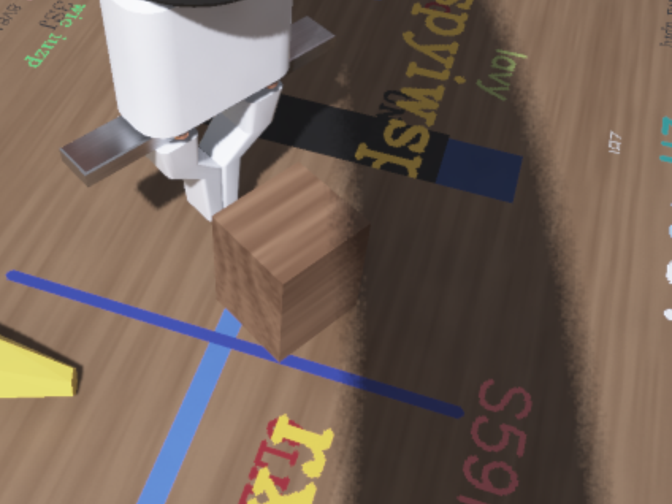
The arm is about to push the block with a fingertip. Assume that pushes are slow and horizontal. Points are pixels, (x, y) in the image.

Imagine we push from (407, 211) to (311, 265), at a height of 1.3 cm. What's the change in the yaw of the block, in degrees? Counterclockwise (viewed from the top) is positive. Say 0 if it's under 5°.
0
